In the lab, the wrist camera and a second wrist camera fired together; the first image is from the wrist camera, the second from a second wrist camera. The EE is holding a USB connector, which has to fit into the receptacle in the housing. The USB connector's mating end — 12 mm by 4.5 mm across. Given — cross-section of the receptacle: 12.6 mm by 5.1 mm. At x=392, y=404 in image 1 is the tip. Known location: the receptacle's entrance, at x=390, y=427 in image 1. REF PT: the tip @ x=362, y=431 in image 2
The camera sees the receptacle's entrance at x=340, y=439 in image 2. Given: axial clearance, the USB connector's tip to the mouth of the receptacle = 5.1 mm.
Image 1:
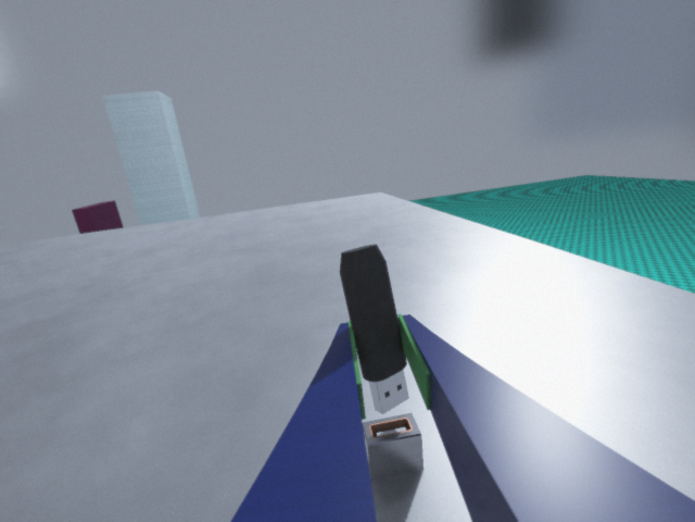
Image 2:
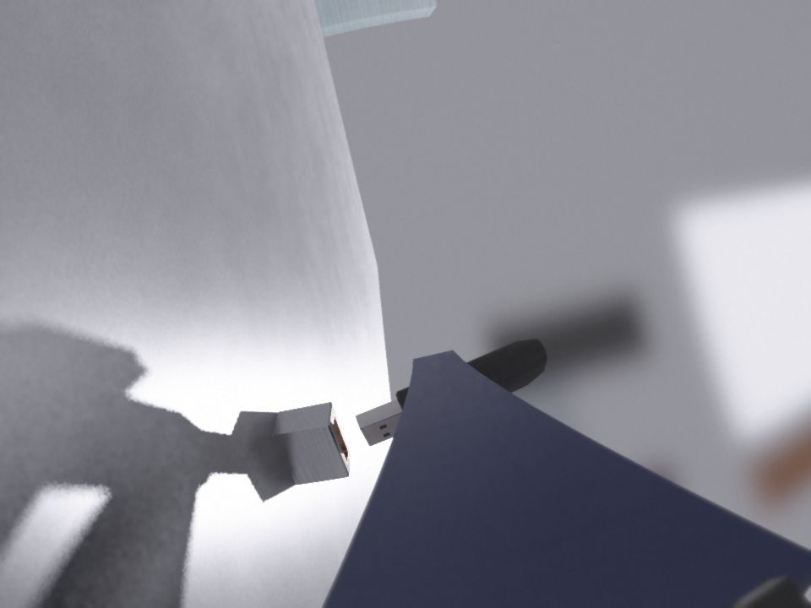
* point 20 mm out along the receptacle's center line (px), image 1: x=385, y=375
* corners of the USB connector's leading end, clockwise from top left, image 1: x=374, y=410, x=401, y=394, x=409, y=398, x=382, y=415
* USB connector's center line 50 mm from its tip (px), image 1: x=361, y=260
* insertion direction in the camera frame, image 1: [0.11, 0.95, 0.30]
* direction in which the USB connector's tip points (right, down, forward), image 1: [0.21, 0.97, 0.12]
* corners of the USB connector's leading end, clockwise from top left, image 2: x=354, y=415, x=364, y=433, x=369, y=447, x=359, y=429
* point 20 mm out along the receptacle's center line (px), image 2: x=417, y=424
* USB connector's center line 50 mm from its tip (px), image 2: x=527, y=360
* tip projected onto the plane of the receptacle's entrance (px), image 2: x=343, y=435
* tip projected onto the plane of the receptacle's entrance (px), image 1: x=393, y=416
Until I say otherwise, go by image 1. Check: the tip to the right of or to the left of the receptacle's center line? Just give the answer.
right
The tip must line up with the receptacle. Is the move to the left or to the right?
left
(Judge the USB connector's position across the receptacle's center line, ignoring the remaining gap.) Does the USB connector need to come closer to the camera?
Yes.
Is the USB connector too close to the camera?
No.
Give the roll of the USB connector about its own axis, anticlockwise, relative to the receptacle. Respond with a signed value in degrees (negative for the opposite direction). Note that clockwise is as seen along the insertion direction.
26
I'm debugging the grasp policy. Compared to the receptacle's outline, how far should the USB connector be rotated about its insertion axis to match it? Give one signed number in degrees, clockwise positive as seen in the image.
26°
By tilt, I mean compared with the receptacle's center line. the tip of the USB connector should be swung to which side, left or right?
left
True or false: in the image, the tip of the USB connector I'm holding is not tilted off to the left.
True
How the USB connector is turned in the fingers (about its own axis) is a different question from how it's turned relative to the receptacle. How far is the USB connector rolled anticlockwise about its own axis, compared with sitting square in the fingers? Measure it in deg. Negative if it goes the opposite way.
30
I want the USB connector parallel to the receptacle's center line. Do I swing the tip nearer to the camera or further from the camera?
further
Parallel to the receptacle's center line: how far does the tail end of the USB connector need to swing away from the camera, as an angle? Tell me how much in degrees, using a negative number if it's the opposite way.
-10
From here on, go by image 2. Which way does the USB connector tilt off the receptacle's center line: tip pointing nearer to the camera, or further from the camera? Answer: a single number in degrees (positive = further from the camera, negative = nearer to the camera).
-6
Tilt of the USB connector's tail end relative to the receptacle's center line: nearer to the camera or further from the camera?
further
